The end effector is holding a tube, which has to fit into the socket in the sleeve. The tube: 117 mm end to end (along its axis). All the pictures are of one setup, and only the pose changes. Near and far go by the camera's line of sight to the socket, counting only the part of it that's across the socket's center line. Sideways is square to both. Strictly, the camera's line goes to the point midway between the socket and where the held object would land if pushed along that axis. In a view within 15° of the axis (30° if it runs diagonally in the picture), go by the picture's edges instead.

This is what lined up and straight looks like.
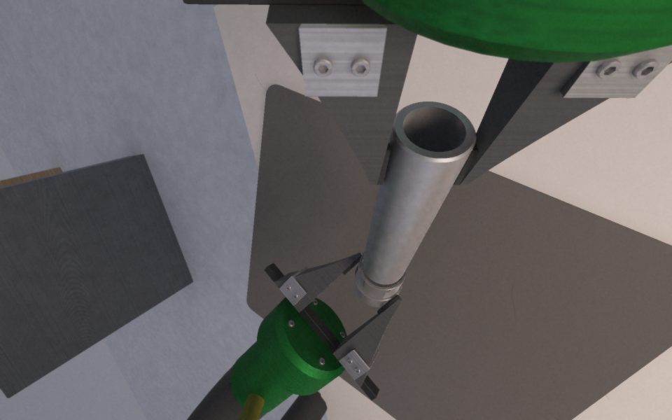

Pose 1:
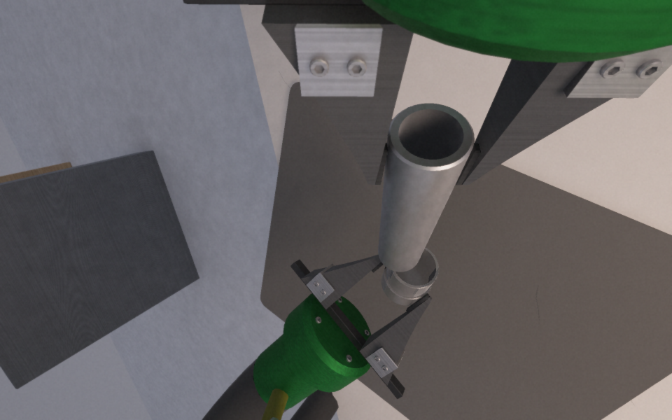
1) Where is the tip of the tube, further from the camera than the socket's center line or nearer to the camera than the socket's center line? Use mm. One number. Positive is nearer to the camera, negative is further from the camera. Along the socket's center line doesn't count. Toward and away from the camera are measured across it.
-1

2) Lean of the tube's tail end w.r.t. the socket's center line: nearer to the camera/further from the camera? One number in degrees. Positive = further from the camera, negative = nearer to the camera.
-7

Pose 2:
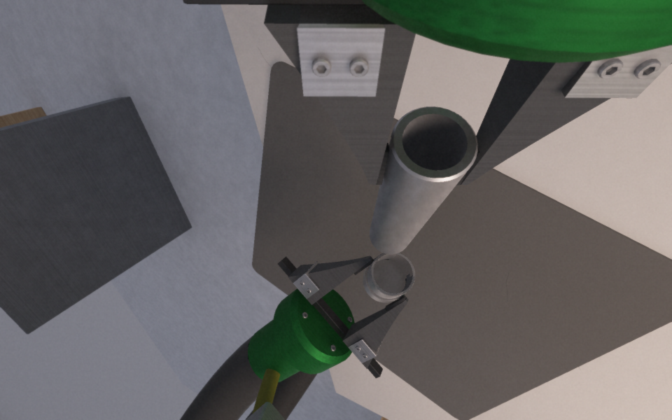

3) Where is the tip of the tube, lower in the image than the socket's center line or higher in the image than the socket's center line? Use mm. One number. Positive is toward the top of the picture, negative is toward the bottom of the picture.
22

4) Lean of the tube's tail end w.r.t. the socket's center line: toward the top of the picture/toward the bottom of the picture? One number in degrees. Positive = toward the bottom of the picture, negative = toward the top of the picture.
2

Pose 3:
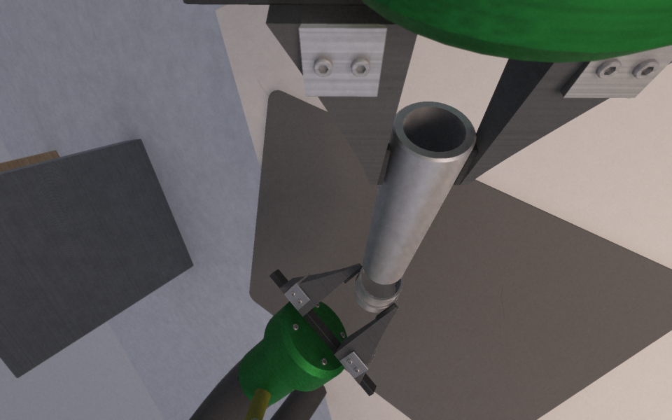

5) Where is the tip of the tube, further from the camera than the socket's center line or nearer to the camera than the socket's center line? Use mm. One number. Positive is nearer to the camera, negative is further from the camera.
-1

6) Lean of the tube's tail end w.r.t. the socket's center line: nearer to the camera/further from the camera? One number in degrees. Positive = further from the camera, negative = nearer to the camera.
3

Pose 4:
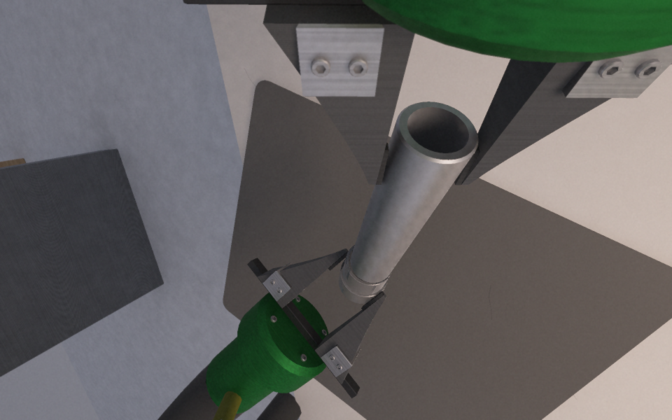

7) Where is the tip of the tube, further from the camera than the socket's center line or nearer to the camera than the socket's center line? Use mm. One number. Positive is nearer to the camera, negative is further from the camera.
2

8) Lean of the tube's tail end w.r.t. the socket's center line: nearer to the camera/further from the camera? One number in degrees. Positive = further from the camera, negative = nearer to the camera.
-2

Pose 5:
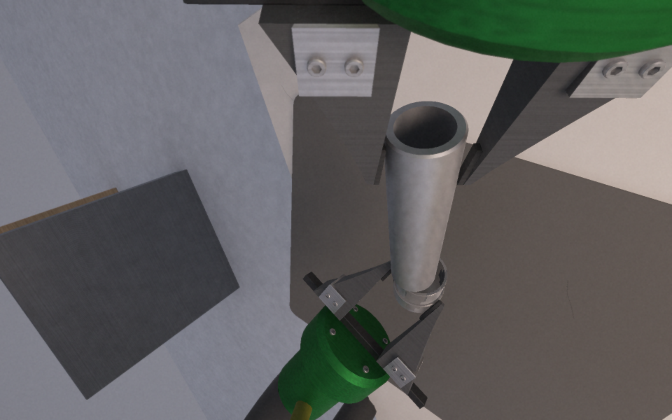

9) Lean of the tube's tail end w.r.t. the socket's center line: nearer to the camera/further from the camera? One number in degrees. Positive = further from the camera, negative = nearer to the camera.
2
